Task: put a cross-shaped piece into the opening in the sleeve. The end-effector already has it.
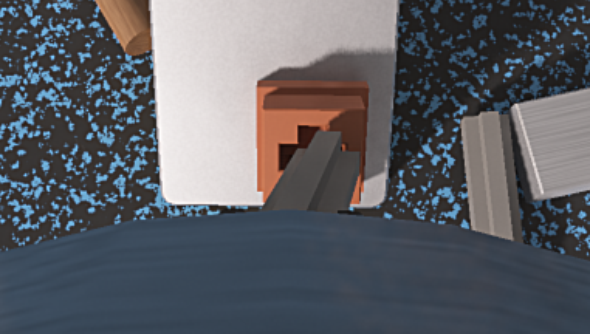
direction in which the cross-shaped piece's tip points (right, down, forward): [0.20, -0.34, 0.92]
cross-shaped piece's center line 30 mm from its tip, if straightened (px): (335, 211)

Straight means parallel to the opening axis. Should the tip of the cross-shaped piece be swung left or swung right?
It should be swung left.

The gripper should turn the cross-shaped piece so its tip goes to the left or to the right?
So the tip goes to the left.
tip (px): (328, 161)
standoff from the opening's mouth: 3.5 mm
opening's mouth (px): (312, 157)
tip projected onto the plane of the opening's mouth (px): (327, 156)

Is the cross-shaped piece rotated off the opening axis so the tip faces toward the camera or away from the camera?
away

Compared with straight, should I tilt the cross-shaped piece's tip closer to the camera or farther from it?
Closer to the camera.
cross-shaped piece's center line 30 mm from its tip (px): (309, 205)
